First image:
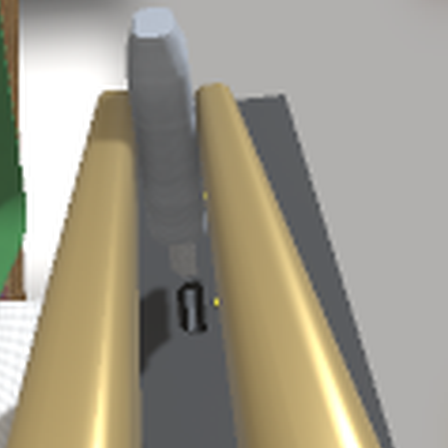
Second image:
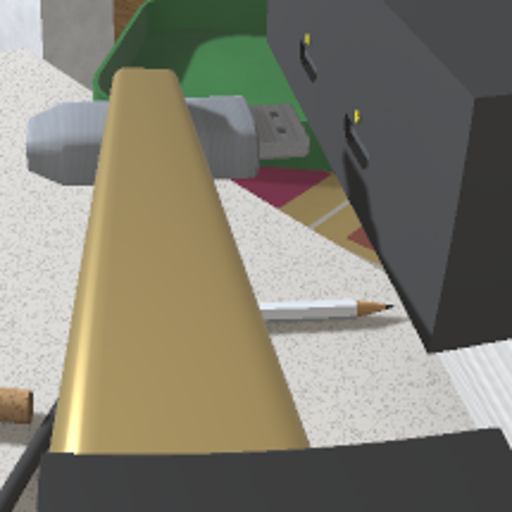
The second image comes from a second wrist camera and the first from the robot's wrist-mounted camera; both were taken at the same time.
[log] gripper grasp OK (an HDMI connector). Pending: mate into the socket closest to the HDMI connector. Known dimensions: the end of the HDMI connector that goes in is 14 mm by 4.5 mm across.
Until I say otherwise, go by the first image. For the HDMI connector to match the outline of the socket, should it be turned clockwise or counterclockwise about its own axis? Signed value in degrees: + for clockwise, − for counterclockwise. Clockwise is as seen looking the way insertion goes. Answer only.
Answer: 0
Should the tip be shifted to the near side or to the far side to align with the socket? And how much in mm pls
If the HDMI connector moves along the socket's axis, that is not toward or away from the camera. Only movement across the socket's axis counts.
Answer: near side, 5.9 mm
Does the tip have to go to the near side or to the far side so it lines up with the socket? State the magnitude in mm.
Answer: near side, 5.9 mm
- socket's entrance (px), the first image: (190, 306)
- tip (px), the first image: (183, 253)
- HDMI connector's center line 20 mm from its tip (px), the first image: (171, 164)
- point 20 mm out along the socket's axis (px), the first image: (178, 223)
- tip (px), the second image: (300, 131)
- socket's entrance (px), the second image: (355, 143)
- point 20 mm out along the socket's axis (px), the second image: (241, 151)
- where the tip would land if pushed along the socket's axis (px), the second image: (346, 128)
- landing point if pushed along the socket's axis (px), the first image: (187, 286)
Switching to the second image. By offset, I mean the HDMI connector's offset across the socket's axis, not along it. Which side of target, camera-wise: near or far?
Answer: Far.
